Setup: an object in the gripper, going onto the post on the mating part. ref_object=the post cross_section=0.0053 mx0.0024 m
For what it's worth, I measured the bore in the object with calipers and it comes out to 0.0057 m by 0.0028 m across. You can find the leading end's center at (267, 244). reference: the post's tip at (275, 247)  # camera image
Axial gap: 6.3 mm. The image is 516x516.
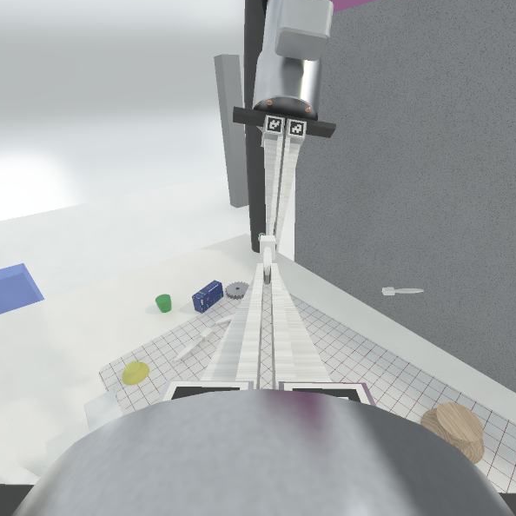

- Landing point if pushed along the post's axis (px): (266, 243)
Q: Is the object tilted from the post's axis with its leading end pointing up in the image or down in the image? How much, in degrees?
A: Up, 8°
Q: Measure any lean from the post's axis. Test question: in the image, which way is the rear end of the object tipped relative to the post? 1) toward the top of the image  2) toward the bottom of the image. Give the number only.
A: 2
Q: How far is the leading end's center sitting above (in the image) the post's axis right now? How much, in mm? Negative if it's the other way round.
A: 3
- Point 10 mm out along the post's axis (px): (276, 248)
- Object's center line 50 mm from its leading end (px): (267, 261)
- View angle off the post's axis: 9°
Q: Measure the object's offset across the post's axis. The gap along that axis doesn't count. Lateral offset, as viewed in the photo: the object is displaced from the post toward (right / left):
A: Left
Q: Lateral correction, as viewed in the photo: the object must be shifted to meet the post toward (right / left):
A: Right
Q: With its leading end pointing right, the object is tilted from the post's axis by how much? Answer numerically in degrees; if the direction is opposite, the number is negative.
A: 6
